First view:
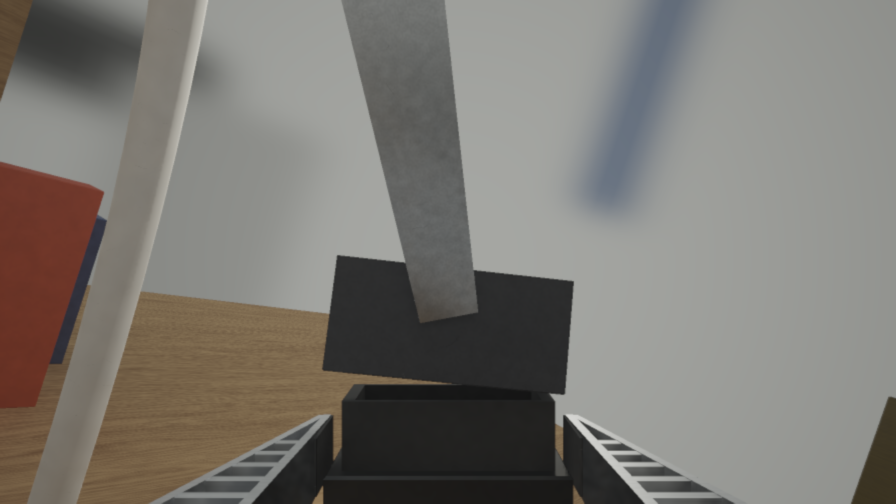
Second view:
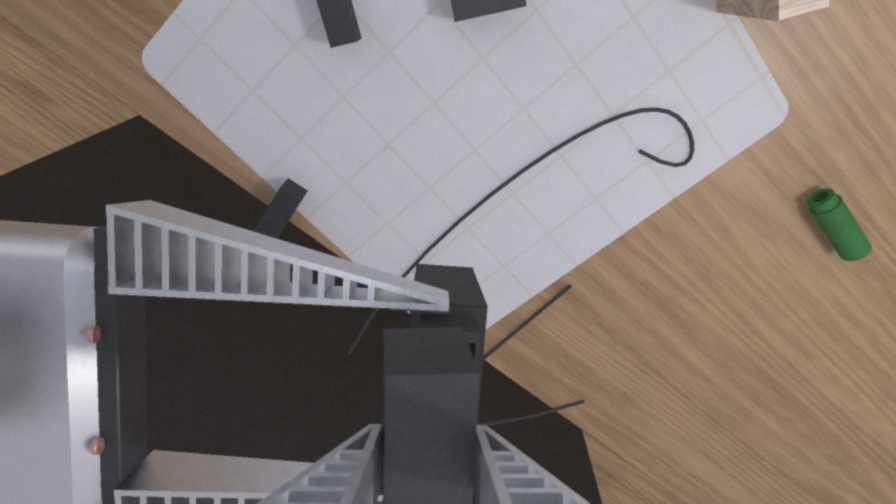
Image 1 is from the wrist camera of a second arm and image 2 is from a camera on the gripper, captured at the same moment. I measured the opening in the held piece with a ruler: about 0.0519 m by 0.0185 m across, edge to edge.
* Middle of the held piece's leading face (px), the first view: [442, 377]
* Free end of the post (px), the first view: [448, 392]
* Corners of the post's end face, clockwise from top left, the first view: [354, 383], [542, 383], [555, 401], [341, 401]
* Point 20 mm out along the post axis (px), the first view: [448, 313]
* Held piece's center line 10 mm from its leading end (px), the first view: [446, 336]
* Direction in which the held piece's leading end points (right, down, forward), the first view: [-0.10, 0.99, -0.11]
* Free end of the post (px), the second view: [443, 415]
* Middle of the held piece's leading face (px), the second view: [420, 417]
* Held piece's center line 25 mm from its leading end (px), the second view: [429, 476]
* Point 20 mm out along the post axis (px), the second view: [444, 451]
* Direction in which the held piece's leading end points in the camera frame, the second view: [-0.13, -0.27, 0.95]
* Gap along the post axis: 0.0051 m
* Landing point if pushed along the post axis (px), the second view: [421, 409]
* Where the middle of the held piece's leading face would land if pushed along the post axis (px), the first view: [442, 398]

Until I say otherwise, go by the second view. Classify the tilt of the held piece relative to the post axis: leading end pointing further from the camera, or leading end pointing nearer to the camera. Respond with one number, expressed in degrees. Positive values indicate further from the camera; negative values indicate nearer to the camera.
-6

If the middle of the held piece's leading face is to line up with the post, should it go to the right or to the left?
Right

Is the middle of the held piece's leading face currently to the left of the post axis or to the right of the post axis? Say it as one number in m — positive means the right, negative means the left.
-0.0065

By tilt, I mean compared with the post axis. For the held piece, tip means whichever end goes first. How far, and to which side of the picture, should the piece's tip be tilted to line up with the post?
6° to the right

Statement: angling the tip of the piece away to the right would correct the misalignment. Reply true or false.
true

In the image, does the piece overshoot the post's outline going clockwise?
No.

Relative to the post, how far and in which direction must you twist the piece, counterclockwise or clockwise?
Twist it 3° clockwise.

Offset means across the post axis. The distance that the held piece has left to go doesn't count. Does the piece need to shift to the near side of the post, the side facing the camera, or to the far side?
far

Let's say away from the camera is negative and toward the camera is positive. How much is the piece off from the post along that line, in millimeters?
+1.8 mm
